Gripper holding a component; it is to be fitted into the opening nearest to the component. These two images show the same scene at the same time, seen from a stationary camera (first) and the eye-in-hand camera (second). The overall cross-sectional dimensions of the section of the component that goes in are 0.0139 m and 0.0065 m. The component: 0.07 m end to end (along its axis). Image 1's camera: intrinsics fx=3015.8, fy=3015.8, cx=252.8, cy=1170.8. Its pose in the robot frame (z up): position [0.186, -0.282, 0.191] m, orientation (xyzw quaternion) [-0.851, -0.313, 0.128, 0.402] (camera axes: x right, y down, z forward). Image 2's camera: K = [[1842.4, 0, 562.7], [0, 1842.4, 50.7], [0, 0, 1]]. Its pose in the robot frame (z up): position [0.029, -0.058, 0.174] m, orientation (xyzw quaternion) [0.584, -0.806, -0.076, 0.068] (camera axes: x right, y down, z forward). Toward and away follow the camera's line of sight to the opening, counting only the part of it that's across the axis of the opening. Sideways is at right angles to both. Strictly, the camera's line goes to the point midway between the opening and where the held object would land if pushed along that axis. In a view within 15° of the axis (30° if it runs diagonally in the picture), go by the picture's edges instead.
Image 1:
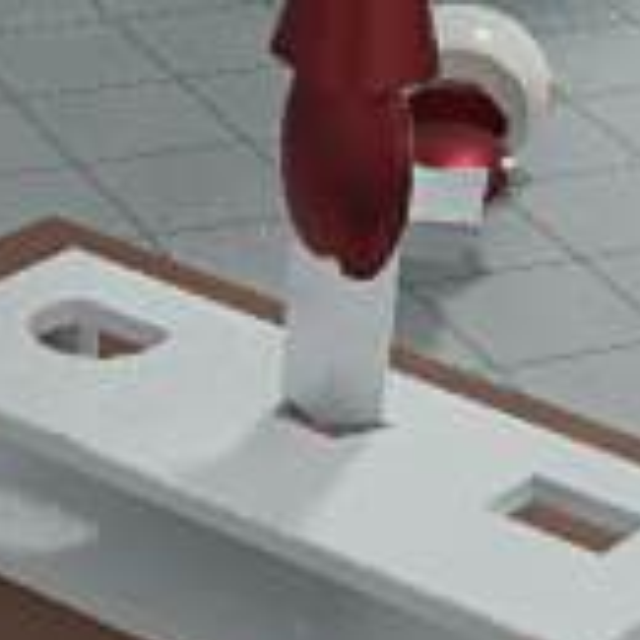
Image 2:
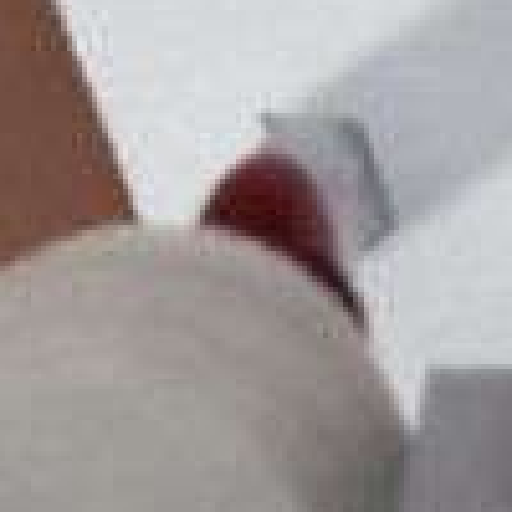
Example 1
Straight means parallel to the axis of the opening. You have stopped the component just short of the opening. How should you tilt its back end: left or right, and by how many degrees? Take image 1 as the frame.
Left, 1.9°

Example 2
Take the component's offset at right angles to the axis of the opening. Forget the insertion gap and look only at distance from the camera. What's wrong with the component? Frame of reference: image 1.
Too far from the camera.

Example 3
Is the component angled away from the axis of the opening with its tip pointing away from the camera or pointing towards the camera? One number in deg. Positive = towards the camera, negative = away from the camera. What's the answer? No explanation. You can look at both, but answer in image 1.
-1.3

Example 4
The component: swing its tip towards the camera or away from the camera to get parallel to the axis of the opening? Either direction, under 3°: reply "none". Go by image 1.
none

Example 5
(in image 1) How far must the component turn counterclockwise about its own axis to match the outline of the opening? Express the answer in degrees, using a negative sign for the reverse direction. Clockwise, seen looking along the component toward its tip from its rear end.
+19.1

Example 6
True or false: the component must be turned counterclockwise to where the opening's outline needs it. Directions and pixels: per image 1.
True

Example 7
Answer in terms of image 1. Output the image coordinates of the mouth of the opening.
[322, 416]

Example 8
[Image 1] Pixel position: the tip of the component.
[324, 403]

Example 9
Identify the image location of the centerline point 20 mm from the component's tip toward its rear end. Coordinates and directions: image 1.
[339, 234]

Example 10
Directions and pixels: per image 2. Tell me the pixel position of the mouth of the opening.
[335, 187]

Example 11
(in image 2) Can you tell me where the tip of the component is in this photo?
[318, 211]

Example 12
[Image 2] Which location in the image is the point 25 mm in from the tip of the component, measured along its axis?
[268, 310]

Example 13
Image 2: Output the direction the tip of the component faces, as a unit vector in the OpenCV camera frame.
[-0.01, -0.16, 0.99]

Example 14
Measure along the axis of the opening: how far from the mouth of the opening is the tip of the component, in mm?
0.4 mm

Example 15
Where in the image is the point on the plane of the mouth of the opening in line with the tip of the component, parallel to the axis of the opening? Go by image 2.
[319, 209]

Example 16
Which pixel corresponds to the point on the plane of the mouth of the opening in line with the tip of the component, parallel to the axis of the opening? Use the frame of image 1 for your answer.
[323, 407]

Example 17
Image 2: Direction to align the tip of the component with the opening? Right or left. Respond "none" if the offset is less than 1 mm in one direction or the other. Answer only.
none

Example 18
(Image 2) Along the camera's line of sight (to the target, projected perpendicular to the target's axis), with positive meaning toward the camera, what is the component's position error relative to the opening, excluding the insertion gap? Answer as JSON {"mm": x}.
{"mm": -2.1}

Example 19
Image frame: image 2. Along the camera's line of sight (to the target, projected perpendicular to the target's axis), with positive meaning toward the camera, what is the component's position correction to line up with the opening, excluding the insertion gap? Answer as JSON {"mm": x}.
{"mm": 2.1}
